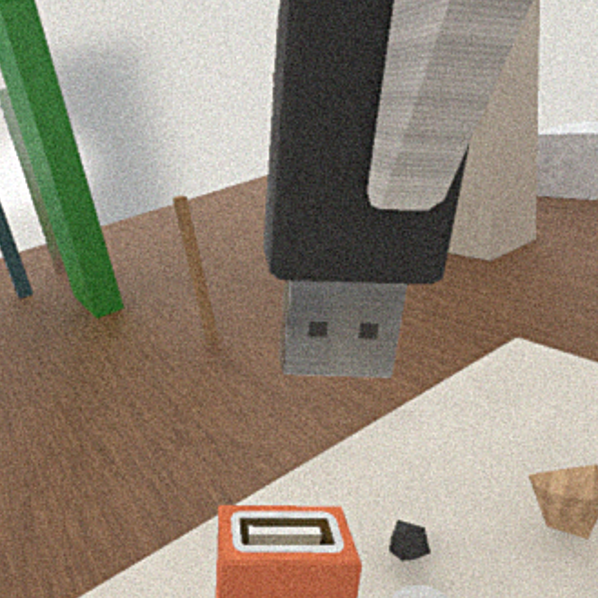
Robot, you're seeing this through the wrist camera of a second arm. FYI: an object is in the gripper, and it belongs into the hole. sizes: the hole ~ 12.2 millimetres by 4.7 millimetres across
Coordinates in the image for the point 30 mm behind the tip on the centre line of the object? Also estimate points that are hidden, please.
[368, 80]
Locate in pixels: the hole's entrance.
[285, 531]
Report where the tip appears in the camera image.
[333, 367]
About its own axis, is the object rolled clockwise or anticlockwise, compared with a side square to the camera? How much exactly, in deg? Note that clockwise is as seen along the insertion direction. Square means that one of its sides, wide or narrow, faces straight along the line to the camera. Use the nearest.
anticlockwise, 15°
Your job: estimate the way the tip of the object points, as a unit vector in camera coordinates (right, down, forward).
[-0.02, 0.93, 0.36]
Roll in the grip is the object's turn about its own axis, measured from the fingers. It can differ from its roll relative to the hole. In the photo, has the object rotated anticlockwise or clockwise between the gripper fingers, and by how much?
It has rotated 8° clockwise between the fingers.
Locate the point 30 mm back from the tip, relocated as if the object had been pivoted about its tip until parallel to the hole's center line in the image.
[365, 81]
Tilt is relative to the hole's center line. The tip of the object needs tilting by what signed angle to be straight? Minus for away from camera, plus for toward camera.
+2°
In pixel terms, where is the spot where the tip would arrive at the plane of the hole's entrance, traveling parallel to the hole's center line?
[313, 543]
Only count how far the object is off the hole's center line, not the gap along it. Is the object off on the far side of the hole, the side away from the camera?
No
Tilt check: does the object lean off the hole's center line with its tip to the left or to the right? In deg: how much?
0°
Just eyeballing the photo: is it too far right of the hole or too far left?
It's too far right.
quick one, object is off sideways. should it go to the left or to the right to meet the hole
to the left
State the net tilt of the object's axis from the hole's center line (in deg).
2°
